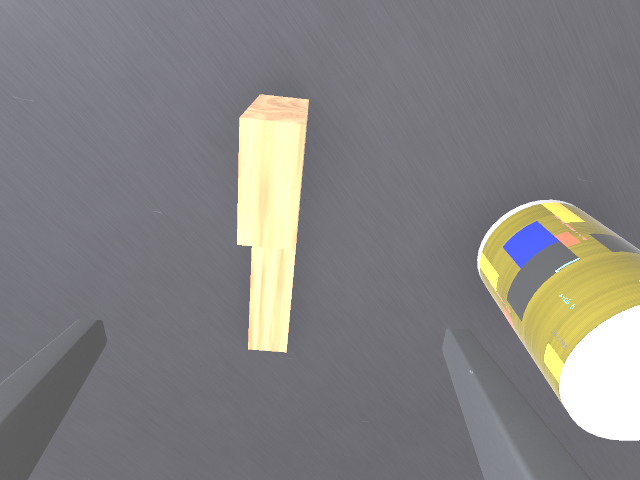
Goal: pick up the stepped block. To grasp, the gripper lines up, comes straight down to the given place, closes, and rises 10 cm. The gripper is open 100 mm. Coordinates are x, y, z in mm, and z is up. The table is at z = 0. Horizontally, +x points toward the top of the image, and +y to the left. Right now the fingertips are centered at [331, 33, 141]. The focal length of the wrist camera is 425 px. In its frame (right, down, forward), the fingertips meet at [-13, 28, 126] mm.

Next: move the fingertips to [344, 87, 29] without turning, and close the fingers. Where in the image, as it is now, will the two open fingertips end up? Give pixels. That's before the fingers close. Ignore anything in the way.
[90, 172] and [285, 178]

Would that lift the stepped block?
No
